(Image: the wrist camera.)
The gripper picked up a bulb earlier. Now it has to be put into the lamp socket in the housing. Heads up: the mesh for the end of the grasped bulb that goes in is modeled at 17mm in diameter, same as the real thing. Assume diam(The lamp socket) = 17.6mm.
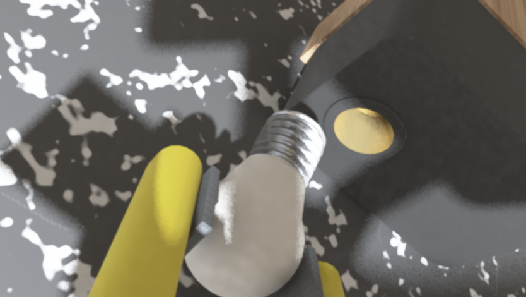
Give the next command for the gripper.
Tilt the bulb's rear end 2 deg towards the camera, pivoting on its leading end. Move the bulb 16.7 mm right and 9.5 mm away from the camera. Then slide it straight in.
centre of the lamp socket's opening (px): [363, 131]
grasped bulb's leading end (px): [296, 132]
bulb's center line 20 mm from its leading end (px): [267, 189]
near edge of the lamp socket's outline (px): [373, 111]
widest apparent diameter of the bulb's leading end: 59 px
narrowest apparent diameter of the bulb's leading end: 38 px
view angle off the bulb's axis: 49 deg
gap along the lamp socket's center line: 19.5 mm
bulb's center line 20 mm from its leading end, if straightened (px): [269, 187]
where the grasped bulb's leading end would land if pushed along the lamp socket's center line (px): [318, 87]
